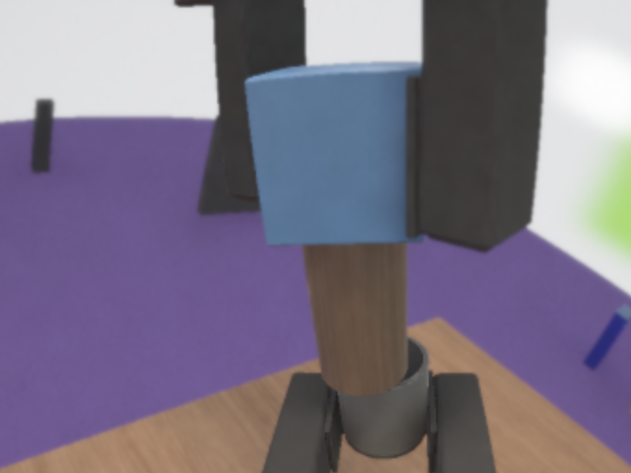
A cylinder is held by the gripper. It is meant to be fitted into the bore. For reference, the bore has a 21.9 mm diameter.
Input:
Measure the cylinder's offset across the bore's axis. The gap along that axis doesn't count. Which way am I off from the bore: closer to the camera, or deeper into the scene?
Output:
Closer to the camera.
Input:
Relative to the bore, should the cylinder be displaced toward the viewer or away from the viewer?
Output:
Away from the viewer
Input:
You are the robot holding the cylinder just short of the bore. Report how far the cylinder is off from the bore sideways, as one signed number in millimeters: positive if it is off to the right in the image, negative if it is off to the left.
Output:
-4.6 mm
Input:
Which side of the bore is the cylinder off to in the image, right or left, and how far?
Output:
Left, 4.6 mm
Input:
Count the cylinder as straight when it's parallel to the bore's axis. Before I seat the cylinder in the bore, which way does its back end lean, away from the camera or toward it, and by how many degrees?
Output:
Toward the camera, by 3 degrees.
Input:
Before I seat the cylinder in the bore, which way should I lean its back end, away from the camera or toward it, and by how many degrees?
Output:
Away from the camera, by 3 degrees.
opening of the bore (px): x=381, y=357
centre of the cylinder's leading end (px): x=363, y=364
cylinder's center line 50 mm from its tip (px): x=349, y=161
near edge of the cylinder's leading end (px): x=365, y=395
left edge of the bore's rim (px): x=339, y=359
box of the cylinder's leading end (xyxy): [320, 338, 407, 395]
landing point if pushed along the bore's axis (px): x=364, y=373
